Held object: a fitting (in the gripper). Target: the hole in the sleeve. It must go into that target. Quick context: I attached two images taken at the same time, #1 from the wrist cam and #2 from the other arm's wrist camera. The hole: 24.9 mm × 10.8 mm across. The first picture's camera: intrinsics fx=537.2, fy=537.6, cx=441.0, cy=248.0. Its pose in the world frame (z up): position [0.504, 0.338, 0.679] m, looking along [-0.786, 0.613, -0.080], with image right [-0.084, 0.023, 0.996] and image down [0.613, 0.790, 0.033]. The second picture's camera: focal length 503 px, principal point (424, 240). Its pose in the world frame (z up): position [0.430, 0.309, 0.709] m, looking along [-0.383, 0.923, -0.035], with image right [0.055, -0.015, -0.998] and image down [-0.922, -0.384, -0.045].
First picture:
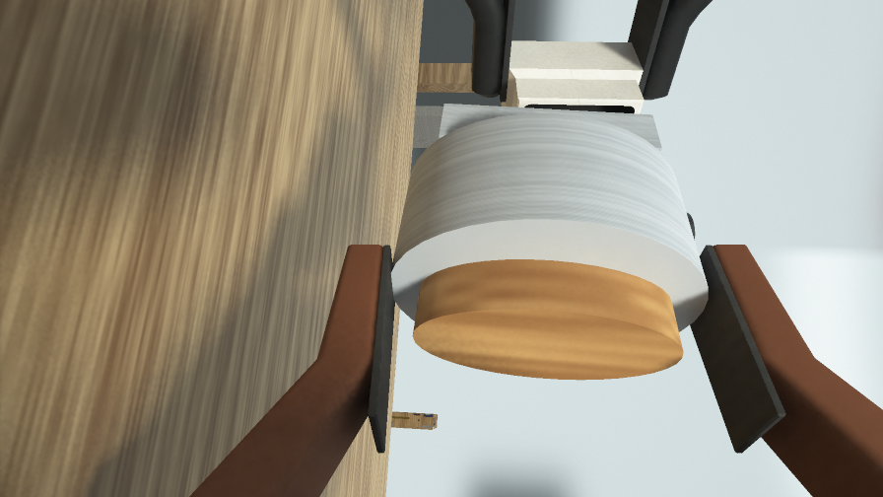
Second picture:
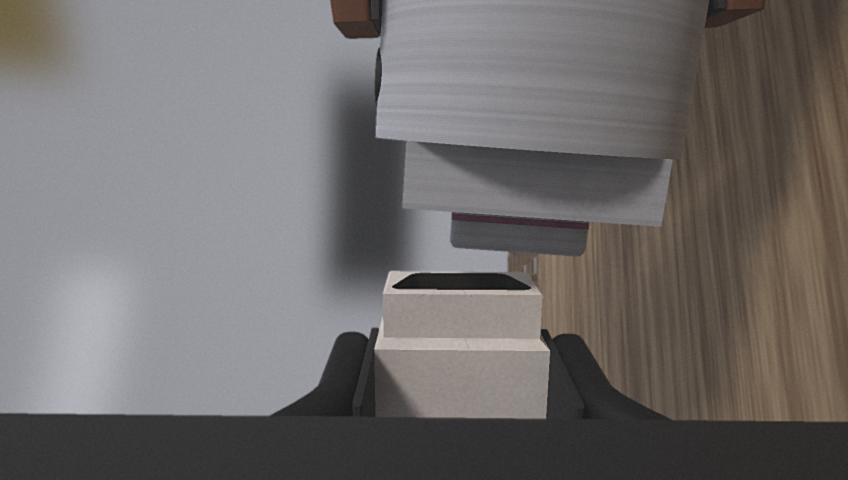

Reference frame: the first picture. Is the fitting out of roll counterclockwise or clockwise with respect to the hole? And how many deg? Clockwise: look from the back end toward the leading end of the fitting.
0°

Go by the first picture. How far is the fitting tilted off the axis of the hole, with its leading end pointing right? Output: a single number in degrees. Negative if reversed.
4

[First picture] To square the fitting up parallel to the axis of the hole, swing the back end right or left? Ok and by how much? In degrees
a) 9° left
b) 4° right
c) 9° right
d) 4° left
b

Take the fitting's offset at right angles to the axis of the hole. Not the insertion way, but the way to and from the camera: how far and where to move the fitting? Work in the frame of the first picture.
4 mm farther from the camera

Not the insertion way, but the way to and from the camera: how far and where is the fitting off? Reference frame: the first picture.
4 mm too close to the camera
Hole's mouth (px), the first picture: (575, 125)
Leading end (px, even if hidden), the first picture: (537, 138)
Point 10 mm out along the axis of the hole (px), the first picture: (581, 152)
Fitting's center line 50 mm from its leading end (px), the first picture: (544, 333)
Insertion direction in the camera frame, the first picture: [0.03, -0.75, 0.67]
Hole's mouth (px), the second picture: (460, 280)
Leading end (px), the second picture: (513, 246)
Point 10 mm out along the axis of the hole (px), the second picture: (461, 228)
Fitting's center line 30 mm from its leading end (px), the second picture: (532, 72)
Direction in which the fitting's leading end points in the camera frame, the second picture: [-0.07, 0.98, 0.21]
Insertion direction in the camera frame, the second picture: [0.00, 0.98, 0.21]
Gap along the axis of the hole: 7 mm
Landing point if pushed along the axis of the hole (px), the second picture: (511, 283)
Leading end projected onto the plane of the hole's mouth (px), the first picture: (534, 120)
